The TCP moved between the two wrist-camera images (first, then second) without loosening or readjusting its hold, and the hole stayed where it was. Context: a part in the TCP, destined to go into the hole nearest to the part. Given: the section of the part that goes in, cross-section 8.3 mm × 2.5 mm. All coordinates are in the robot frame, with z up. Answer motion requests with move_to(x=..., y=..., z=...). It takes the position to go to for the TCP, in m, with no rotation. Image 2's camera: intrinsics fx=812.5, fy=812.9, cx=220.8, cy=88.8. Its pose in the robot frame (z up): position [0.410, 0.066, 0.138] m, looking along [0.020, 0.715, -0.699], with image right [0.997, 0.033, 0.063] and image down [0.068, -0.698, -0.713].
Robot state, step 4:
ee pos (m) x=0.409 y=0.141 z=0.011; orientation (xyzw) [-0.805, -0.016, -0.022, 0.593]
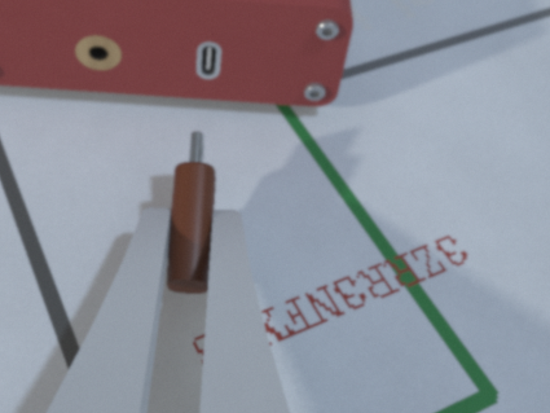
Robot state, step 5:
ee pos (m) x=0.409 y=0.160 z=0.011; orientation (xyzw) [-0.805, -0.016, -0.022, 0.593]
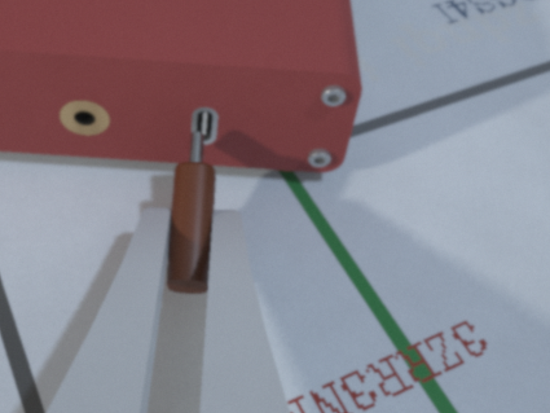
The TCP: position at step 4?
x=0.409 y=0.141 z=0.011

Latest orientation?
[-0.805, -0.016, -0.022, 0.593]

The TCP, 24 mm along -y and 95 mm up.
move_to(x=0.409, y=0.136, z=0.106)
